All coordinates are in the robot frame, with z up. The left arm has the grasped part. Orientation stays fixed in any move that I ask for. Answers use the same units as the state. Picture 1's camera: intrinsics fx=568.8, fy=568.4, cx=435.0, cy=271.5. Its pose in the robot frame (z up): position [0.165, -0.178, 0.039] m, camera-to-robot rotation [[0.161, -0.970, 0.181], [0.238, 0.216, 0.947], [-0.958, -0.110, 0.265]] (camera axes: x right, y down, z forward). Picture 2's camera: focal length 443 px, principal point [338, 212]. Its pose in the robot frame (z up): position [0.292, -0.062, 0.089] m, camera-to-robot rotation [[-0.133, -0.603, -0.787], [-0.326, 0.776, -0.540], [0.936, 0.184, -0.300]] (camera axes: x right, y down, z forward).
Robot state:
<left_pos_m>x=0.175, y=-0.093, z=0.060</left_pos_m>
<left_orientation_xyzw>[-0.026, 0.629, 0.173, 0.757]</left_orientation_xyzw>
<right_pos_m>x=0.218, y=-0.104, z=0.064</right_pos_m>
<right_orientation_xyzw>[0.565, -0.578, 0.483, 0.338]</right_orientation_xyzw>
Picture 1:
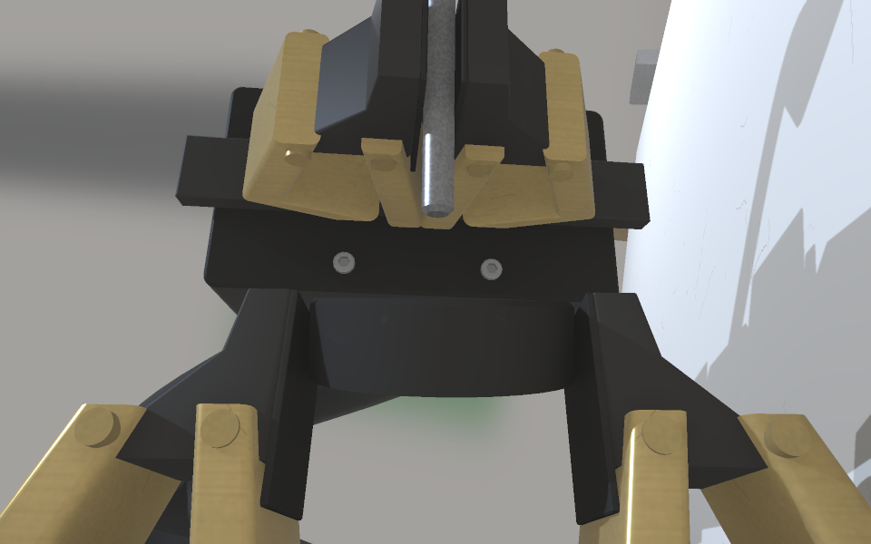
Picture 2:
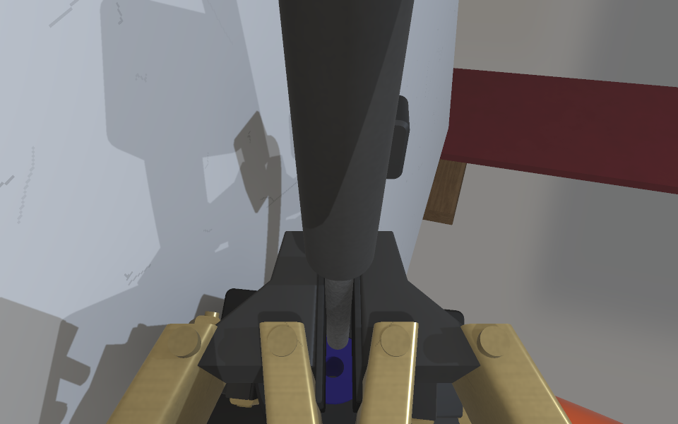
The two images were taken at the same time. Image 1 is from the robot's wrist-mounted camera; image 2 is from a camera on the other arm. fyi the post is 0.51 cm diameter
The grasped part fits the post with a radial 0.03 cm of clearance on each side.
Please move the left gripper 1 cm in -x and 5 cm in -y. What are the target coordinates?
x=0.165, y=-0.143, z=0.060
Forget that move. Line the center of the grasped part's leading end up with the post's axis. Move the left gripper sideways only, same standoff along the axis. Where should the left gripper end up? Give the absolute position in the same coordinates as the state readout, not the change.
x=0.175, y=-0.096, z=0.060
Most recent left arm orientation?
[-0.026, 0.629, 0.173, 0.757]
